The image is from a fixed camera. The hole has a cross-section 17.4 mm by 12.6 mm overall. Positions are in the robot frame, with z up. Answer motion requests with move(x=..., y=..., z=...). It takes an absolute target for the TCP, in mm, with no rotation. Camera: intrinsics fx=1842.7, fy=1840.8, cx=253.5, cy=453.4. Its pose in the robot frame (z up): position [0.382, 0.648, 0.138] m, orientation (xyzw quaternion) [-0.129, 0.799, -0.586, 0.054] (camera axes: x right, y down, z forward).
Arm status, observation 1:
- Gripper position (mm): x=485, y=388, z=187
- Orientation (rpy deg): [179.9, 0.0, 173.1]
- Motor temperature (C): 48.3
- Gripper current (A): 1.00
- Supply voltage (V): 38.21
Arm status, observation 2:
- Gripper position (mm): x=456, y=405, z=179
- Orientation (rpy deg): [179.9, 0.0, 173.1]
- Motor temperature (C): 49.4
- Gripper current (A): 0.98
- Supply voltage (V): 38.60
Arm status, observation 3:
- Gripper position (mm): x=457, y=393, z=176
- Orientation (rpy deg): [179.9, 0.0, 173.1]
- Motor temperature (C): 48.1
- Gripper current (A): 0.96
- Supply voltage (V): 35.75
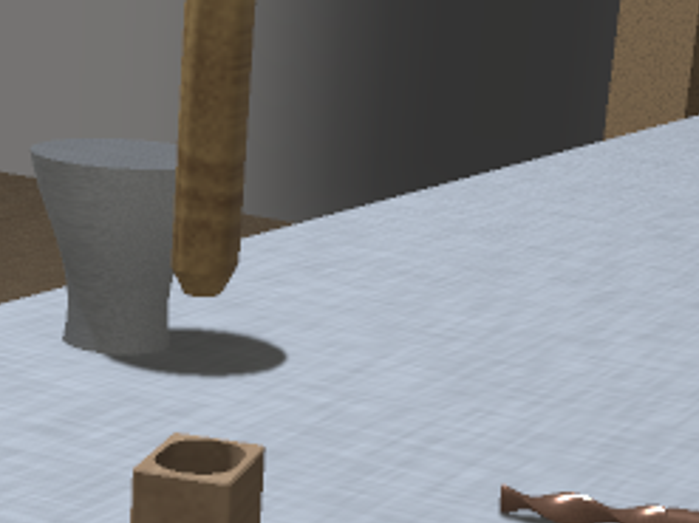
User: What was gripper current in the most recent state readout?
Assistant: 0.96 A
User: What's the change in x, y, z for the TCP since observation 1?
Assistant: x=-28, y=5, z=-11
